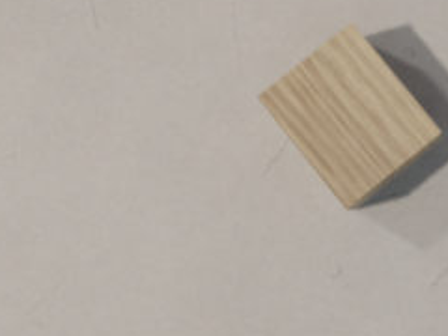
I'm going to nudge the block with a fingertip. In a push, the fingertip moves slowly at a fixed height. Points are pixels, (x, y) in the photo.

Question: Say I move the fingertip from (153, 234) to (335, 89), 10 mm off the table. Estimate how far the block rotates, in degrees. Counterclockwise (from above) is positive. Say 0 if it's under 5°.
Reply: -35
